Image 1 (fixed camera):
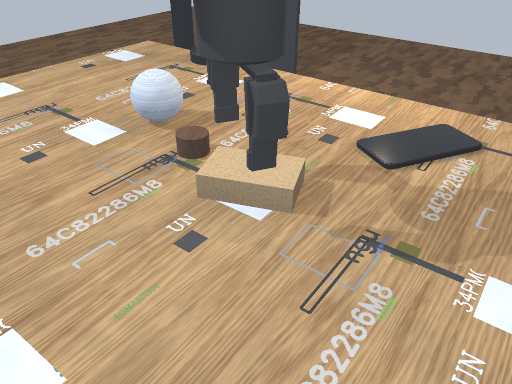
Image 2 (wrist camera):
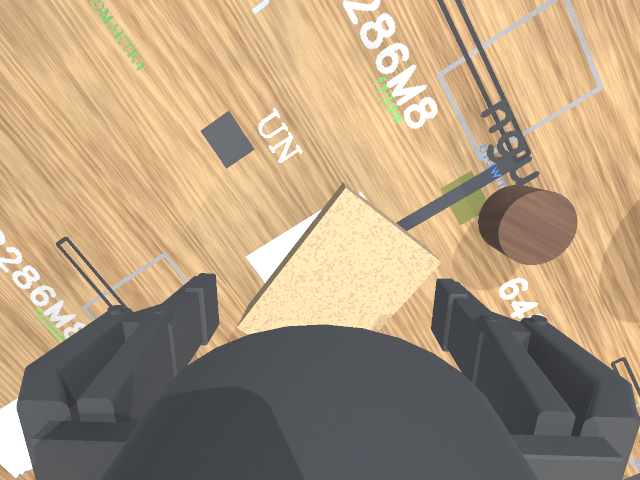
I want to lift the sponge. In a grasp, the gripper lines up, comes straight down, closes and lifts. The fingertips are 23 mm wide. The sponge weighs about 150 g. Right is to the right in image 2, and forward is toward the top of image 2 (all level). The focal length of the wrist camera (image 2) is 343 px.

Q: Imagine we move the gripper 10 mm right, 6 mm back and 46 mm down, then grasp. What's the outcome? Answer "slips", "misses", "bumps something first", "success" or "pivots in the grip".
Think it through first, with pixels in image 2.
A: Open fingertips: (260, 274) and (426, 278)
Their height above the table: 15 mm
Way in: a finger hits the sponge at (435, 266).
Answer: bumps something first
